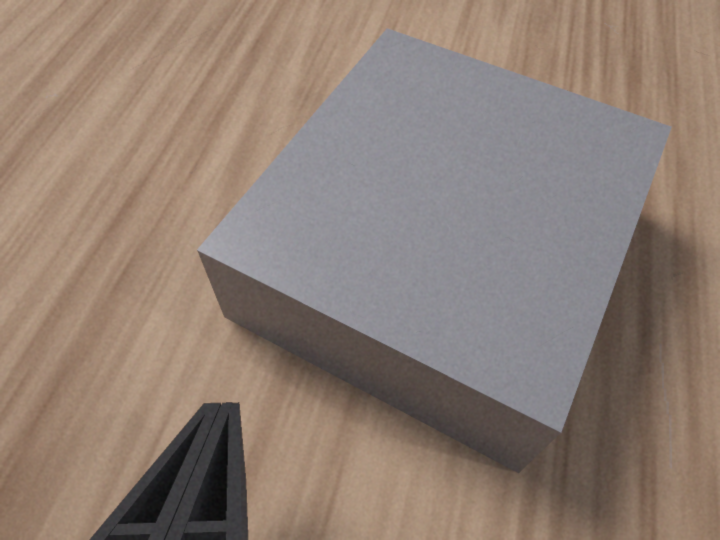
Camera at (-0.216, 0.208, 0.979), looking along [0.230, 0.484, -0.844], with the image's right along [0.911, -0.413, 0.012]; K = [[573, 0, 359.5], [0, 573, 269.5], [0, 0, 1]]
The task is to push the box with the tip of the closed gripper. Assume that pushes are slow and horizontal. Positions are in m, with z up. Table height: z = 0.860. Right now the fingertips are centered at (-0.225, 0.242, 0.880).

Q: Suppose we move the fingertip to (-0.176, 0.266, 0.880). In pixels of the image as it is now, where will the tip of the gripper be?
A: (413, 241)

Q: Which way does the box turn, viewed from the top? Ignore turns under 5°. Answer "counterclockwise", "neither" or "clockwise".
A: neither

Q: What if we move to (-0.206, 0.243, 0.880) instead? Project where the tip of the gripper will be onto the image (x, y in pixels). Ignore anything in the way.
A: (325, 394)

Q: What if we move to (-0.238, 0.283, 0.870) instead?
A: (119, 304)

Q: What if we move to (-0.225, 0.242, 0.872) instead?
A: (233, 455)

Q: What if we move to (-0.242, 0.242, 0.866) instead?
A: (148, 503)

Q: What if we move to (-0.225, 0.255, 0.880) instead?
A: (203, 374)

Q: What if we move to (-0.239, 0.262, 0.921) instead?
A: (2, 244)
